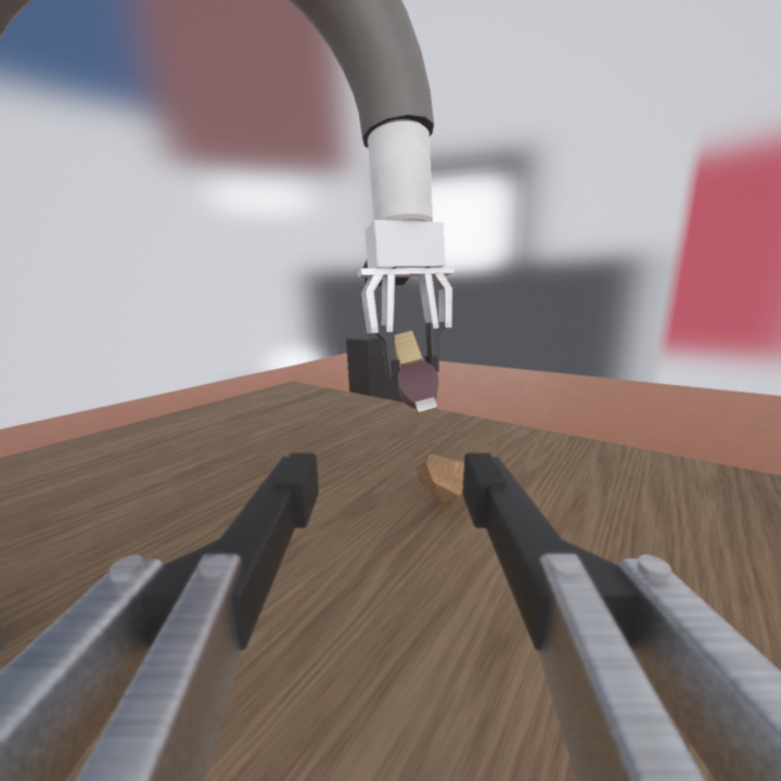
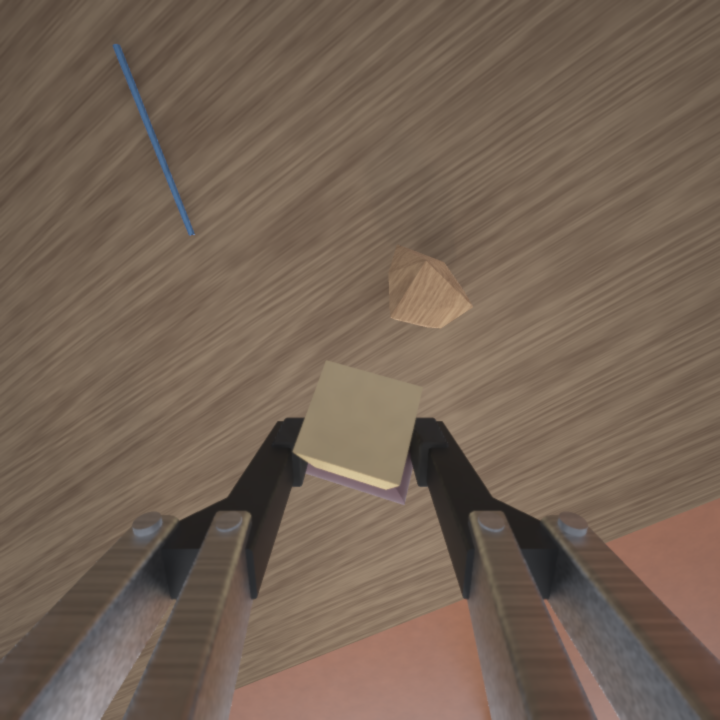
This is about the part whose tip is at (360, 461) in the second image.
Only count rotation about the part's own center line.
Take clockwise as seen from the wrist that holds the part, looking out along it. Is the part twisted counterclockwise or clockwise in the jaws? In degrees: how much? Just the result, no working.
Clockwise, 16.6 degrees
